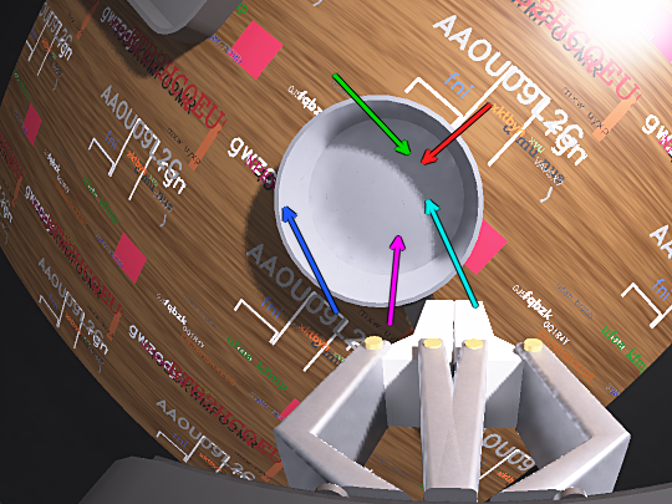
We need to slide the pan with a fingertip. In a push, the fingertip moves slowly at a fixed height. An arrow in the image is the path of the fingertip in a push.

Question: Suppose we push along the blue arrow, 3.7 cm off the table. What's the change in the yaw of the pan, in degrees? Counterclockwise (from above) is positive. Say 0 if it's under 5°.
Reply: -30
